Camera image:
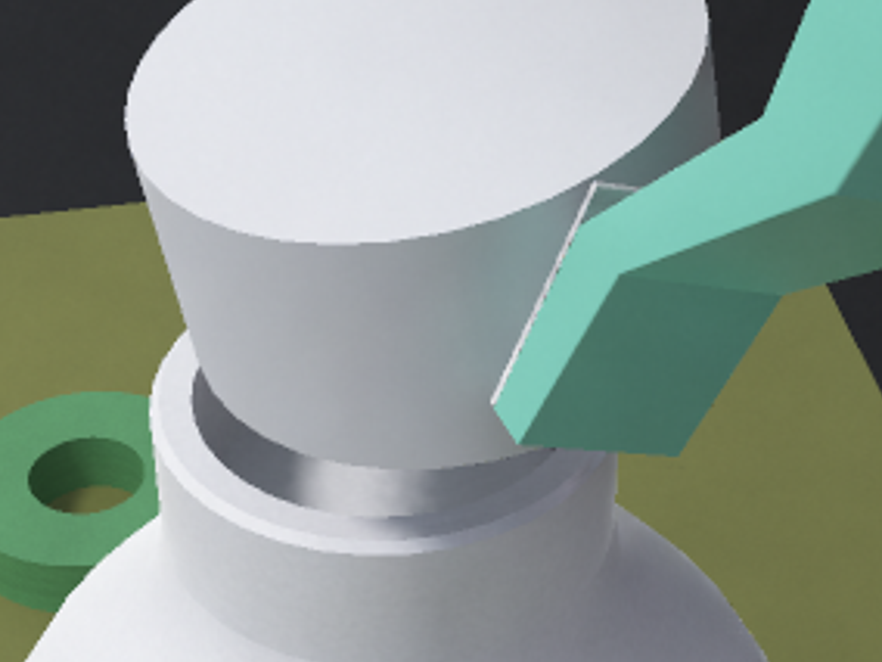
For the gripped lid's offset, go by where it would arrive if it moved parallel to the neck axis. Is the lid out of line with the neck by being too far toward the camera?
Yes
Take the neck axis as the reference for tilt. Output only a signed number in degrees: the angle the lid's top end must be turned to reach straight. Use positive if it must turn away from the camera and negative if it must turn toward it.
3
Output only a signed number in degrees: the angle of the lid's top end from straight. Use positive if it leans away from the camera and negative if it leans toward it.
-3
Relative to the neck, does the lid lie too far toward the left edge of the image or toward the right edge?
It lies too far toward the right edge.
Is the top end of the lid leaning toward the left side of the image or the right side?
Left side
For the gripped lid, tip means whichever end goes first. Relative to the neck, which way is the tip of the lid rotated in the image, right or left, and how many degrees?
Right, 9 degrees
